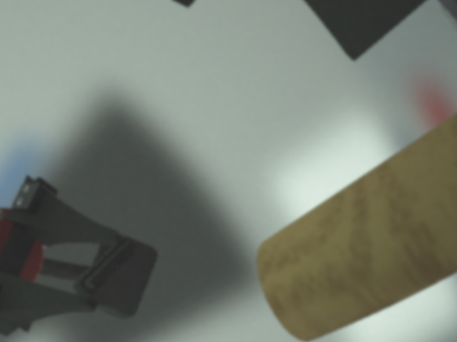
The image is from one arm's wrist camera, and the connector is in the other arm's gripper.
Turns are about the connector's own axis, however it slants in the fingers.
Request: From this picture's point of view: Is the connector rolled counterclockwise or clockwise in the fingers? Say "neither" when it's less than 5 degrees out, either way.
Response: clockwise
